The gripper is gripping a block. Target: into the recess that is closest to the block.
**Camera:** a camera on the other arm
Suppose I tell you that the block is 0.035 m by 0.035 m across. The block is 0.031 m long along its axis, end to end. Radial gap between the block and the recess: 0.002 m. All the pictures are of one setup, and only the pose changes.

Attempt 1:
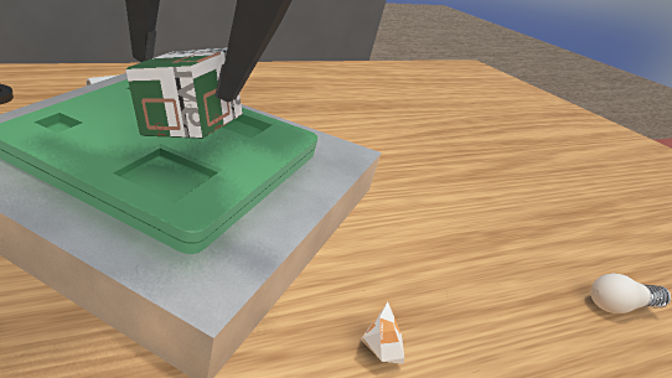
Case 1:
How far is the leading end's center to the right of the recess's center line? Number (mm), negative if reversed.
10.7
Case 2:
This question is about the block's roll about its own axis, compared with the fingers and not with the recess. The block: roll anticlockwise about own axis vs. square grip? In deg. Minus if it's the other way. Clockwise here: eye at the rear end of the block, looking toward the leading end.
0
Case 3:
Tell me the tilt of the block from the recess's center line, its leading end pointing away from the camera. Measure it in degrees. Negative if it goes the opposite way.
-9
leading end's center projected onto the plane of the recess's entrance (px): [187, 179]

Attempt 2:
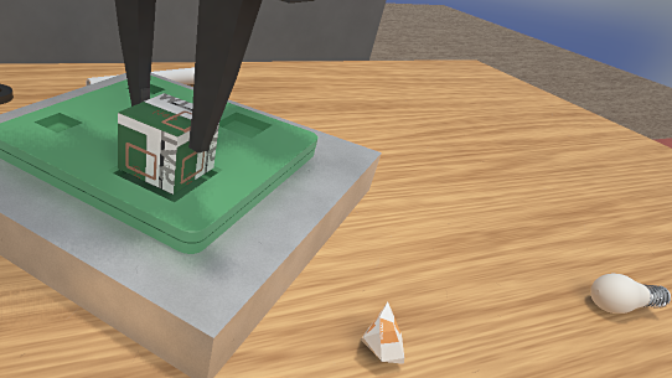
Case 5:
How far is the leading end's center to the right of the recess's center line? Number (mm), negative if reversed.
0.0
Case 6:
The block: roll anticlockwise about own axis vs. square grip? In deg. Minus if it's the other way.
15
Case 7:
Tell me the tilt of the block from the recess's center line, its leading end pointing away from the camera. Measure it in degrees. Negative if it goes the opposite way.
0
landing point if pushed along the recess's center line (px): [166, 170]

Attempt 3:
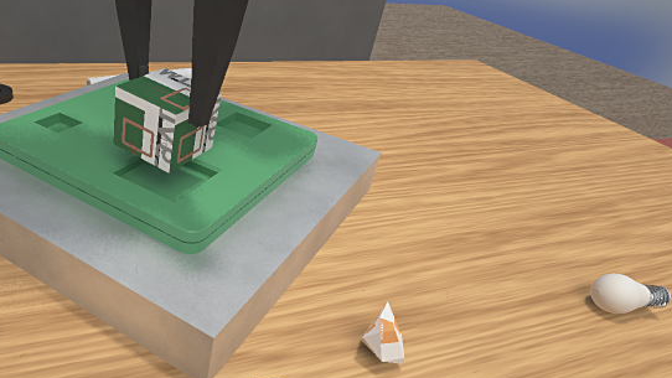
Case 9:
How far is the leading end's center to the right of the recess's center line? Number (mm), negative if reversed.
-2.1
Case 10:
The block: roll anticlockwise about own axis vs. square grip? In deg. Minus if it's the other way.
14
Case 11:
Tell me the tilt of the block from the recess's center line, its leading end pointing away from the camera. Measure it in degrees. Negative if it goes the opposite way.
3
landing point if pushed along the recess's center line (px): [162, 168]

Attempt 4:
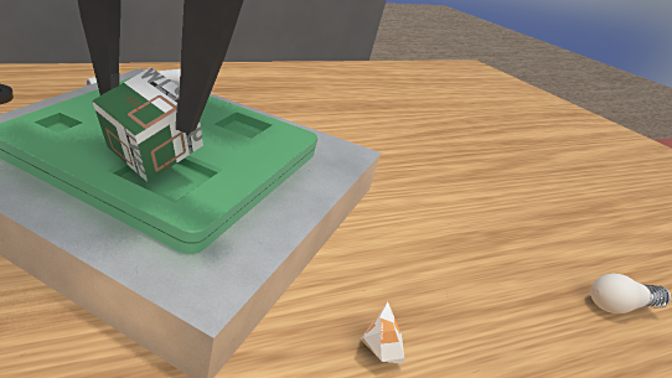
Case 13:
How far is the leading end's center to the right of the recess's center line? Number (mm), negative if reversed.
-6.4
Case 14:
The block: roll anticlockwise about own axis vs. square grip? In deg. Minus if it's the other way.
-15
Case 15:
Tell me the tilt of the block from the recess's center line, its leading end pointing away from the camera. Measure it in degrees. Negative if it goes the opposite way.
16
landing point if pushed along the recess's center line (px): [154, 164]
